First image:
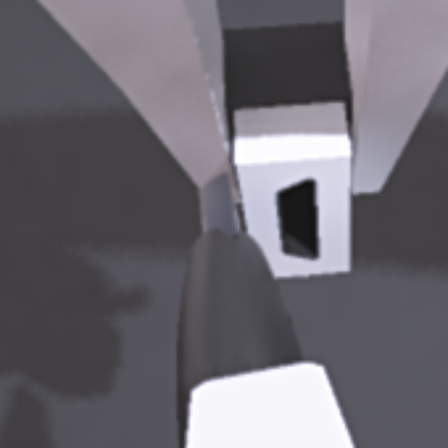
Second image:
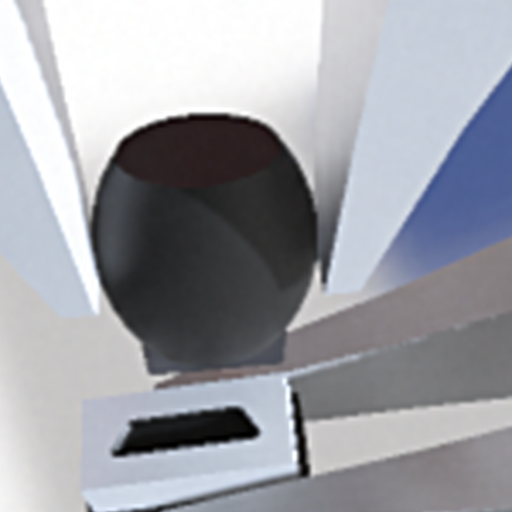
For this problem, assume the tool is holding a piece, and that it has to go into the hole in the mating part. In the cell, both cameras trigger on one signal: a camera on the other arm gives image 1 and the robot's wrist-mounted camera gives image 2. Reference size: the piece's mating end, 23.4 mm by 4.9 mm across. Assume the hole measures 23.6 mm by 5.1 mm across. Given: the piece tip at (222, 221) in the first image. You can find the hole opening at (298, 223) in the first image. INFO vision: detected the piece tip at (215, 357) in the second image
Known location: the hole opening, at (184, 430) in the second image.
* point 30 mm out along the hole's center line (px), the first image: (312, 403)
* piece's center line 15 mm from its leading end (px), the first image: (233, 303)
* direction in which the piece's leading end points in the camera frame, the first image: [-0.19, -0.72, 0.67]
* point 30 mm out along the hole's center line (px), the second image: (147, 340)
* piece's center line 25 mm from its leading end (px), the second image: (210, 289)
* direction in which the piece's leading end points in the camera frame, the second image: [-0.01, 0.51, 0.86]
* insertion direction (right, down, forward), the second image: [0.11, 0.58, 0.81]
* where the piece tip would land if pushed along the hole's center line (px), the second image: (218, 364)
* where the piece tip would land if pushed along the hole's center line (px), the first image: (222, 208)

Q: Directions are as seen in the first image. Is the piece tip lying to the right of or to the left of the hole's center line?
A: left

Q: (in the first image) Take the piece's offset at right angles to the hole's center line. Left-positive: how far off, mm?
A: 12 mm

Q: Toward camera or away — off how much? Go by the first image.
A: 6 mm toward the camera.

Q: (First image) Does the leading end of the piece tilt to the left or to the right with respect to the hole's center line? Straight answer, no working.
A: left

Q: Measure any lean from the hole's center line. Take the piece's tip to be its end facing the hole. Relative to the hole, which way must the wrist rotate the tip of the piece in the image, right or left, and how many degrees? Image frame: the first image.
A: Right, 5 degrees

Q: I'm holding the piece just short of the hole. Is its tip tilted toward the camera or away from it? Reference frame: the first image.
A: Away from the camera.

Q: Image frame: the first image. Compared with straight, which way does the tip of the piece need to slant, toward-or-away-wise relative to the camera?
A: Toward the camera

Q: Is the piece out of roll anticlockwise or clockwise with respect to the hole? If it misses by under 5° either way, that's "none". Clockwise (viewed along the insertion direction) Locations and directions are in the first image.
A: none

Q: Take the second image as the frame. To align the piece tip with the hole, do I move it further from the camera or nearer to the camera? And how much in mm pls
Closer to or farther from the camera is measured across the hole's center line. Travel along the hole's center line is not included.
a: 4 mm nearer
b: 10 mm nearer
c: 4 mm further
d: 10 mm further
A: b

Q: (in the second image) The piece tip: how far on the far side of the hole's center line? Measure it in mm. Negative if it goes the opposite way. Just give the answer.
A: 10

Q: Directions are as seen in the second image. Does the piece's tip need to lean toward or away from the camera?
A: It needs to lean toward the camera.

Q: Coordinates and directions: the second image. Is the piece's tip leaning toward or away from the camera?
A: It's leaning away from the camera.
